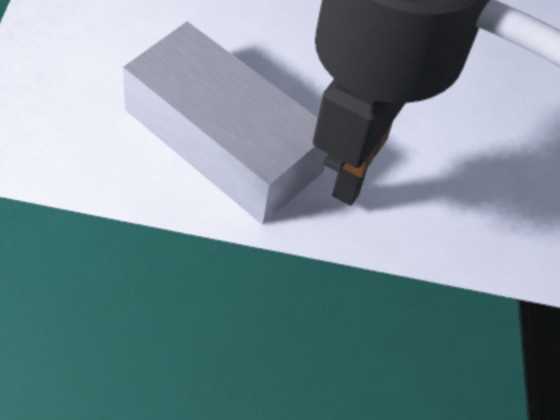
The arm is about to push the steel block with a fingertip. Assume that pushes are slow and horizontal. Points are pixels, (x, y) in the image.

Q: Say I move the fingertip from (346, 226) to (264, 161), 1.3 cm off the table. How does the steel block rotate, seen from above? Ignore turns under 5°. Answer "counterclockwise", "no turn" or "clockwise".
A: no turn

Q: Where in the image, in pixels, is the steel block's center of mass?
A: (223, 119)

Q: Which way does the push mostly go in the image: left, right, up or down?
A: left
